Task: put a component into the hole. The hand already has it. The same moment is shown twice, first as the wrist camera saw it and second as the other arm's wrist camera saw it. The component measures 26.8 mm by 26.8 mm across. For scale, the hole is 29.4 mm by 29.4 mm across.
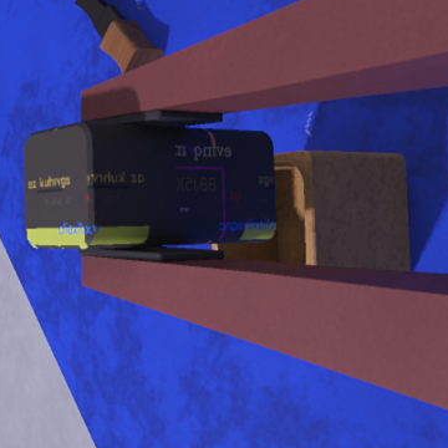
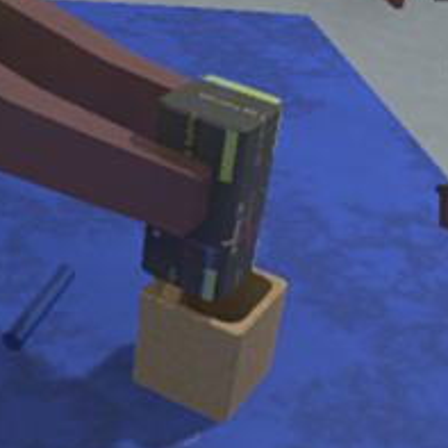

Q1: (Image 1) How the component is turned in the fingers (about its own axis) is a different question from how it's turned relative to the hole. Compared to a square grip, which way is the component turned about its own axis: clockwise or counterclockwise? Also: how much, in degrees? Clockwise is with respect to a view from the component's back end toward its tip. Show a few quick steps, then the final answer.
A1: Across its tip, its midline runs from (233, 138) to (236, 238)
Square in the fingers, that would run from (234, 138) to (235, 238)
So it's rolled about 2° counterclockwise
Final answer: Counterclockwise, 2°

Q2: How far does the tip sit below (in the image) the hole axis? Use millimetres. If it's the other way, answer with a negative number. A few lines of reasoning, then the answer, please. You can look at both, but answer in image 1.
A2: Tip at (235, 188), hole at (258, 221)
Gap along the axis ≈ 10.5 mm
Pushed straight in, it lands at (265, 188)
Its miss has a component of 33.4 px toward the top of the picture
Scale that way ≈ 3.89 px/mm
Offset = 33.4 / 3.89 = 8.6 mm
Final answer: -8.6

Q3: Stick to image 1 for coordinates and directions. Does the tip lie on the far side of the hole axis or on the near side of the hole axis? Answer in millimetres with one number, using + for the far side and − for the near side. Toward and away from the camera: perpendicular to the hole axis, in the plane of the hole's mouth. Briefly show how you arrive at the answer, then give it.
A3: Image 1: tip at (235, 188), hole at (258, 221)
Image 2: tip at (197, 267), hole at (215, 286)
Let g be the gap along the axis, d the offset away from image 1's camera, and s the offset downward in image 1
s ≈ -8.6 mm
In image 1 it looks 5.1 mm out along the axis: 0.68 g + 0.73 d + 0.02 s = 5.1
In image 2 it looks 4.7 mm out along the axis: 0.82 g - 0.25 d + 0.52 s = 4.7
Solving: g = 10.4 mm, d = -2.5 mm
Final answer: -2.5
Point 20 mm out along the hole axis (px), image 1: (199, 223)
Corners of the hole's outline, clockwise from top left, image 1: (214, 169), (302, 160), (307, 281), (218, 276)
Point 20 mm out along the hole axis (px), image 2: (224, 231)
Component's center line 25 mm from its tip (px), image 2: (208, 193)
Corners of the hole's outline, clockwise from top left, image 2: (149, 290), (198, 248), (279, 282), (235, 328)
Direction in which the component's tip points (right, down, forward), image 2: [-0.18, 0.90, 0.39]
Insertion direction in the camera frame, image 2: [-0.18, 0.90, 0.39]
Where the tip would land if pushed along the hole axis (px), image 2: (193, 296)
